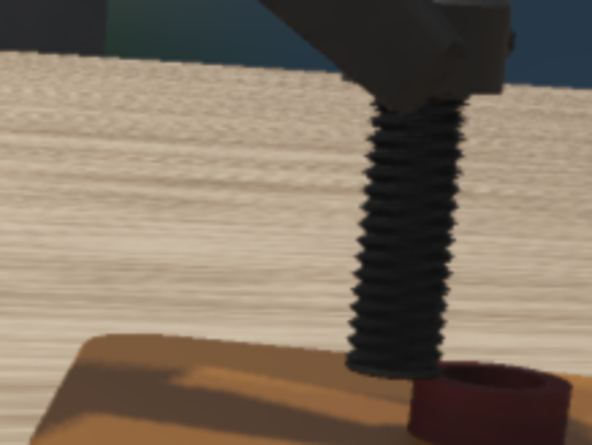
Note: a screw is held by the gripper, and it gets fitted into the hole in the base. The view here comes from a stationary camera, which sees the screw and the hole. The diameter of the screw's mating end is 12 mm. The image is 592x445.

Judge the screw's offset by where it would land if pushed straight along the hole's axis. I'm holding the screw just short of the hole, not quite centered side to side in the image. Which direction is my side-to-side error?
Leftward.

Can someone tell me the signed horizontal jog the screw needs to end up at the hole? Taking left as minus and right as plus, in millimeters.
+12.1 mm

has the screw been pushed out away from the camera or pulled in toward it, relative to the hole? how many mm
pulled in toward the camera, 4.5 mm

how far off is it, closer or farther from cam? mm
closer, 4.5 mm

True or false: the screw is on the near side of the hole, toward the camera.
True
